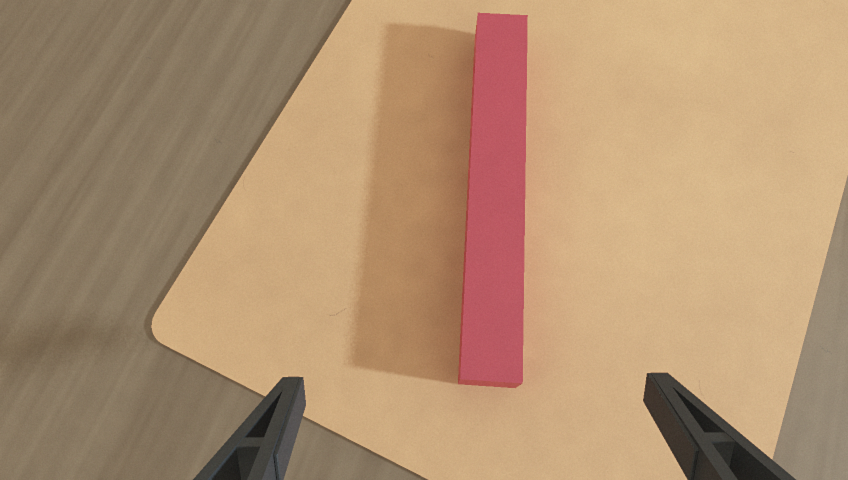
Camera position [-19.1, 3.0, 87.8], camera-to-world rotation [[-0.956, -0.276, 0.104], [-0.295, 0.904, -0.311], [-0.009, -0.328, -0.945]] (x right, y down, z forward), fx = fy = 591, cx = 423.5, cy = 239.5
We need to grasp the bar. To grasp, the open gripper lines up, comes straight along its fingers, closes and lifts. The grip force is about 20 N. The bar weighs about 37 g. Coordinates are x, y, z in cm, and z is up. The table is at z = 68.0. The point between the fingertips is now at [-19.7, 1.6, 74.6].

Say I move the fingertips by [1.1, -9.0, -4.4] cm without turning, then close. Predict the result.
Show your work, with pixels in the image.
Open fingertips: [394, 131] and [613, 128]
Their height above the table: 2.1 cm
Way in: clear.
Between the pads: nothing. They close 0.4 cm short of it.
Answer: The fingers miss it, and close on air.

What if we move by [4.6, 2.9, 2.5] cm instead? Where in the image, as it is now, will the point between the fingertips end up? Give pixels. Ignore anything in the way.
[180, 460]

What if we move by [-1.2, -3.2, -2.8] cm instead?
[540, 296]

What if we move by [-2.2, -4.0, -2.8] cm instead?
[580, 280]

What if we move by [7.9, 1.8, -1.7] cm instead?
[143, 369]

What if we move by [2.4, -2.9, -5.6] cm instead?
[415, 295]

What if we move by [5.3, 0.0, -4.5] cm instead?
[294, 349]
